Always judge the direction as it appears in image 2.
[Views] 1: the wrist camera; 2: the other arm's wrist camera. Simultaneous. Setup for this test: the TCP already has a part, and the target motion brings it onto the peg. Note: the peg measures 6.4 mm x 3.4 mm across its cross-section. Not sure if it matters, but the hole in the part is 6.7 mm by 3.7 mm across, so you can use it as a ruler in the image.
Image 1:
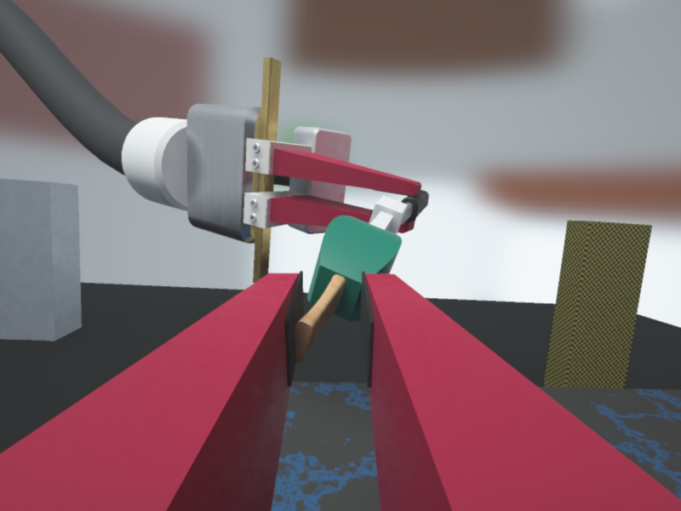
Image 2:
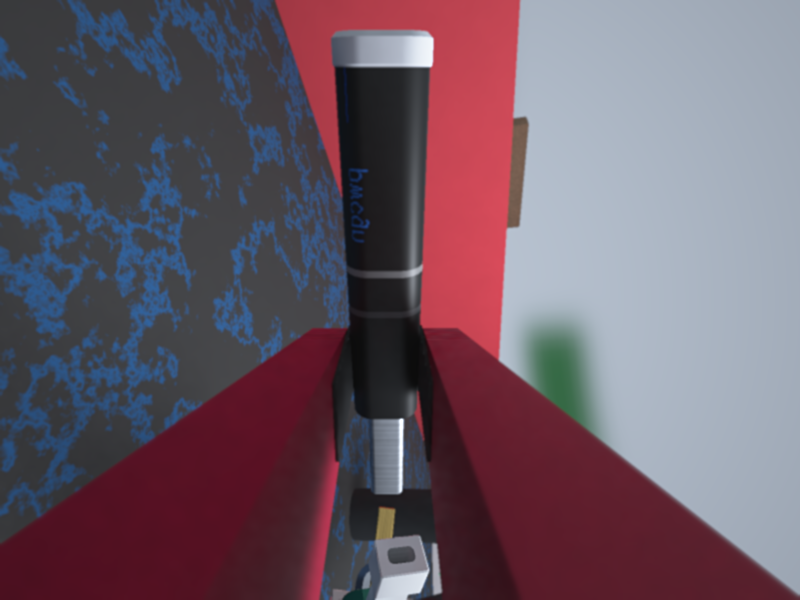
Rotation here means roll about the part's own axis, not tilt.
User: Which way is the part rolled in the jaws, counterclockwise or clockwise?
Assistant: Counterclockwise

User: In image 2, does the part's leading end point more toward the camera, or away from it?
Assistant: Toward

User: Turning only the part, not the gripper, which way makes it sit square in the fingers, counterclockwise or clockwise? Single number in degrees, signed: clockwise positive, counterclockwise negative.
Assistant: 15.1
